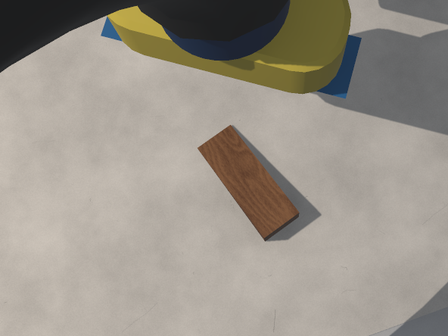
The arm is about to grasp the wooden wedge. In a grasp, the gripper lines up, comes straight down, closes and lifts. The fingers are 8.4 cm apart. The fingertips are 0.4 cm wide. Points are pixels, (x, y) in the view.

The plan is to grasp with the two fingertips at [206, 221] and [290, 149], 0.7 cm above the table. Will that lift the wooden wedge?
Yes
